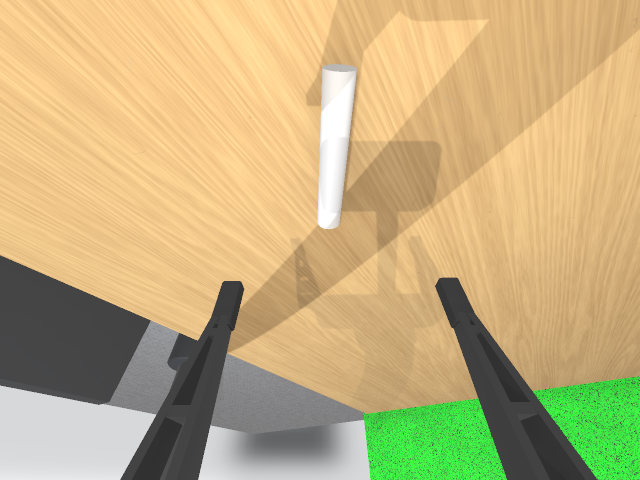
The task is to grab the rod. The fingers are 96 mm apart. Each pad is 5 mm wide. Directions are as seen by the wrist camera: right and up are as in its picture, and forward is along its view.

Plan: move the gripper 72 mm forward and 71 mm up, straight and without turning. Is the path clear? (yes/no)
yes

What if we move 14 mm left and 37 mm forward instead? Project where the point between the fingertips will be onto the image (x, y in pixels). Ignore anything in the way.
[313, 273]

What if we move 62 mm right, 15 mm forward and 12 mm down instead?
[448, 299]

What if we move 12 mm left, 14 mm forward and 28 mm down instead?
[316, 329]

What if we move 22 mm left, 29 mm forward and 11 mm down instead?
[300, 292]
